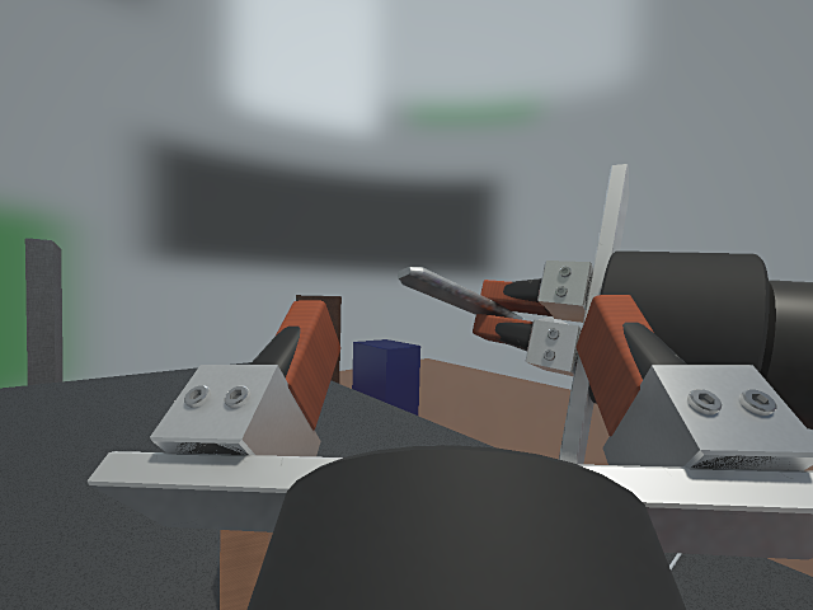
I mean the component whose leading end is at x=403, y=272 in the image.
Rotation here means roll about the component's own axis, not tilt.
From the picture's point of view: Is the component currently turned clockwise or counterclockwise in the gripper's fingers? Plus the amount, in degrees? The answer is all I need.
counterclockwise, 16 degrees
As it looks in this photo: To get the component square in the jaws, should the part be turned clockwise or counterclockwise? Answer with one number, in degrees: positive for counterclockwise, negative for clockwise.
-16
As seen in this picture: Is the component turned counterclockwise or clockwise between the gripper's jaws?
counterclockwise
